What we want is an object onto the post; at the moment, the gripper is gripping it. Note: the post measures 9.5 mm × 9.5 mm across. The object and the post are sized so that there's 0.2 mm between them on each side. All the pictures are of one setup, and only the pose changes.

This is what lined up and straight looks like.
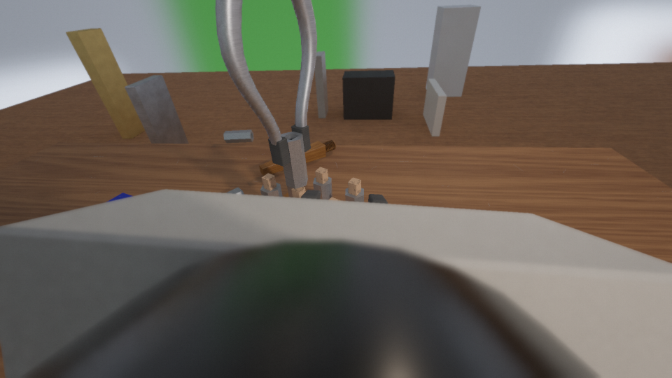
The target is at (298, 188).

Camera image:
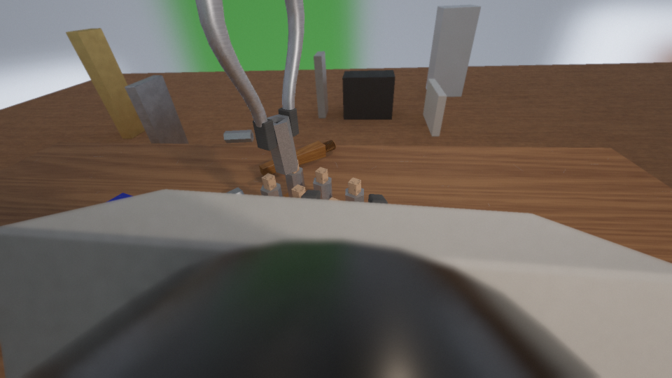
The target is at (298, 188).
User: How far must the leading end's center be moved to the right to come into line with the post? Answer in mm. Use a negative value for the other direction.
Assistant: 7
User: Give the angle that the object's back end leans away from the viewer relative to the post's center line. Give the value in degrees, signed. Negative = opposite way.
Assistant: -2.4
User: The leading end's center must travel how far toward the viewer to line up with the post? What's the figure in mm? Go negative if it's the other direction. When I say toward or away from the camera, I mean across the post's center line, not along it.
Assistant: 0
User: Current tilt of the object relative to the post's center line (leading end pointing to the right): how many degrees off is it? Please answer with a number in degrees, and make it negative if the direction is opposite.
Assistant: 2.8
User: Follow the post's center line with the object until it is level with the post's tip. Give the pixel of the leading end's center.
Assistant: (291, 189)

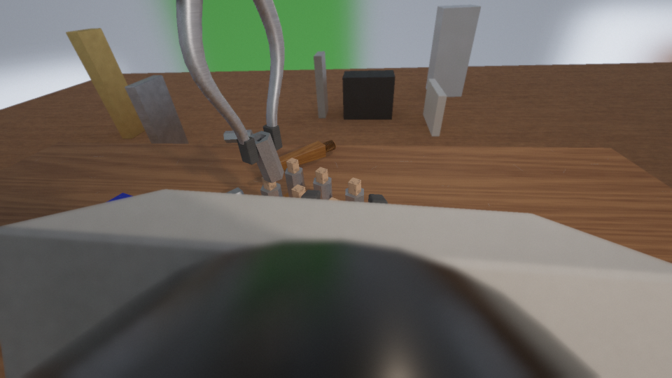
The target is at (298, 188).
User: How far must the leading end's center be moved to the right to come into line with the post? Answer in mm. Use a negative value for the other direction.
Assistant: 20
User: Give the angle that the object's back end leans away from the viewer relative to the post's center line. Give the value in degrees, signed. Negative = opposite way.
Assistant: -6.7
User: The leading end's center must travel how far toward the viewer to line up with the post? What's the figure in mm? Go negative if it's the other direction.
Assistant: 25
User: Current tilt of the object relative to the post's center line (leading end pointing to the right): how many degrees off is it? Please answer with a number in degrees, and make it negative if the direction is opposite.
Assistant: 7.8
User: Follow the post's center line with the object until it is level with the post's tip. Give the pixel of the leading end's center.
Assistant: (274, 177)

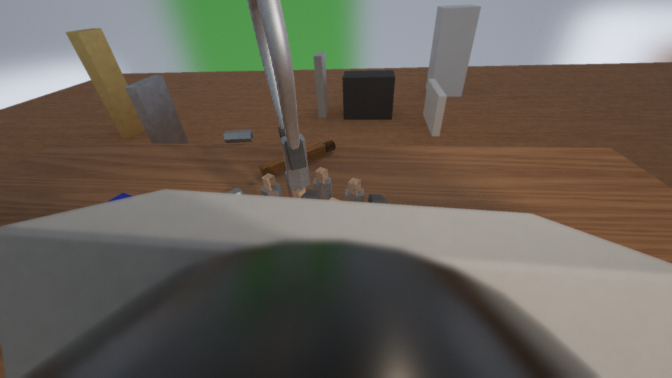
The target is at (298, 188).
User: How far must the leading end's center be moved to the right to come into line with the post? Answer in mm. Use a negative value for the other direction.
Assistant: -1
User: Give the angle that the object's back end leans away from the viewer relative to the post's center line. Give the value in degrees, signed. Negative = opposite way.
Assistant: -3.0
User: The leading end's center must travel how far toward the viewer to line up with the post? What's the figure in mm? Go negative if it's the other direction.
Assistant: -1
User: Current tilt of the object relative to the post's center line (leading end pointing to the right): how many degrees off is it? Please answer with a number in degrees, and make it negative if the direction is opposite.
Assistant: -0.2
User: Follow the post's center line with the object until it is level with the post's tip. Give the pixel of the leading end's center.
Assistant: (299, 188)

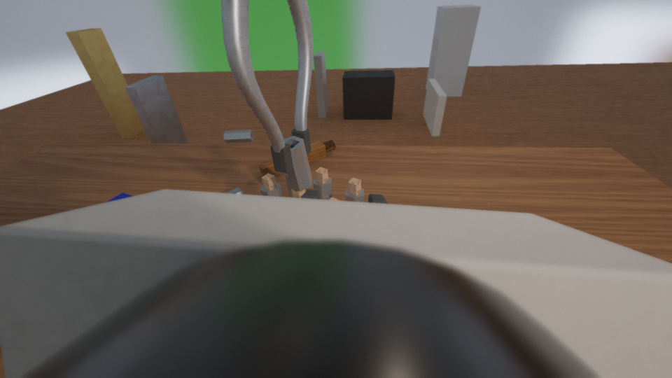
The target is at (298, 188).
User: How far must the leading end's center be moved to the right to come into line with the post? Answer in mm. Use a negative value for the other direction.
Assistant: -4
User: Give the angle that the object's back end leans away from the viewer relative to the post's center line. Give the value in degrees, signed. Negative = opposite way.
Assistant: -9.4
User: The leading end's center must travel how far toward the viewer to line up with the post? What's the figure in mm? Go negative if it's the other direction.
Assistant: 1
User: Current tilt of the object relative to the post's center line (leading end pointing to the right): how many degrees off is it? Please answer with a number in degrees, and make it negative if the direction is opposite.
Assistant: 5.4
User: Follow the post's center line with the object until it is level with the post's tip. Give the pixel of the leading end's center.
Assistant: (302, 187)

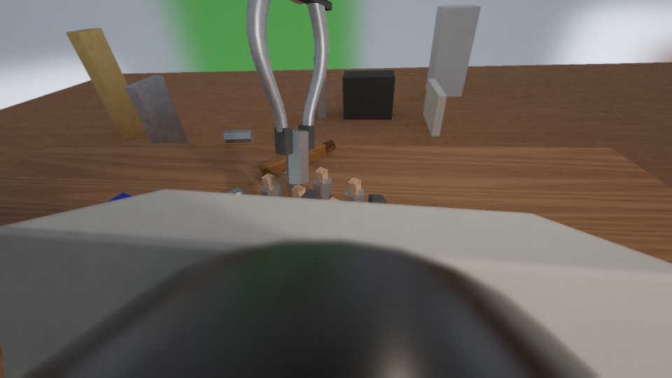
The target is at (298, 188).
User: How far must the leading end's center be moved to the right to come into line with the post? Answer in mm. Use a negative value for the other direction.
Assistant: 0
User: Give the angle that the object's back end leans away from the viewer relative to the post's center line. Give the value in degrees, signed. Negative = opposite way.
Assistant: 17.1
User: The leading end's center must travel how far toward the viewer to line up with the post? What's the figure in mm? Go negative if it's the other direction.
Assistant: 0
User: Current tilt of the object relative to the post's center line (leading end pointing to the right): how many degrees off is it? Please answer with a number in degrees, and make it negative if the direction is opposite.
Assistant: -7.0
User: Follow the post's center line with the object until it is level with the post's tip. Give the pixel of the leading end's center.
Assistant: (298, 188)

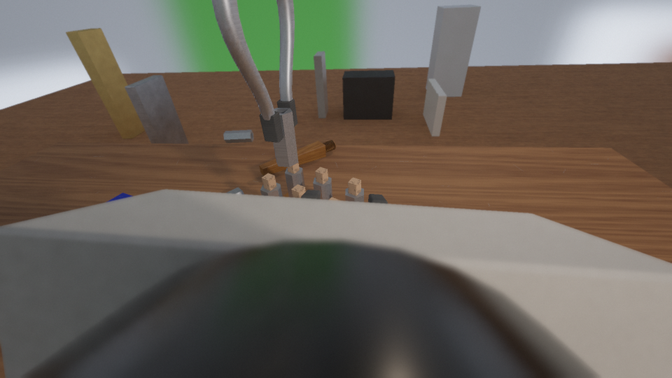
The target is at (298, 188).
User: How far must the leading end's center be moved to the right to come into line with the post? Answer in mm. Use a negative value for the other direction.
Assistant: 6
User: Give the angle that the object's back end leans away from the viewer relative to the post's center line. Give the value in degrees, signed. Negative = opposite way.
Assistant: 2.4
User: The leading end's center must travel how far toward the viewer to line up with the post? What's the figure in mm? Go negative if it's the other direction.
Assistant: 6
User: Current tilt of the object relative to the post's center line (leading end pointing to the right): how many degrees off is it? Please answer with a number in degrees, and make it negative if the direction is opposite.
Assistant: -1.0
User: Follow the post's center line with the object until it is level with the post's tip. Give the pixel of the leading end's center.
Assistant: (291, 185)
